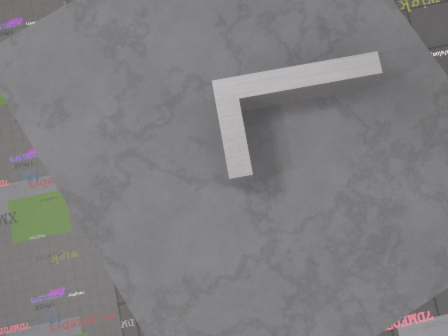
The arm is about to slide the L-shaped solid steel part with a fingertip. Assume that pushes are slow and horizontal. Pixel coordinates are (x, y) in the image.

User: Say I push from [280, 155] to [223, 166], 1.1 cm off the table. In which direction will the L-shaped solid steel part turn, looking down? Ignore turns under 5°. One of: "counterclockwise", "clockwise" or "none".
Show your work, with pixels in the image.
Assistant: In the image, it goes mostly left.
The center of mass is at [277, 102].
The push's line passes below the center of mass.
Pushing left, below the center of mass, turns it clockwise.
Answer: clockwise
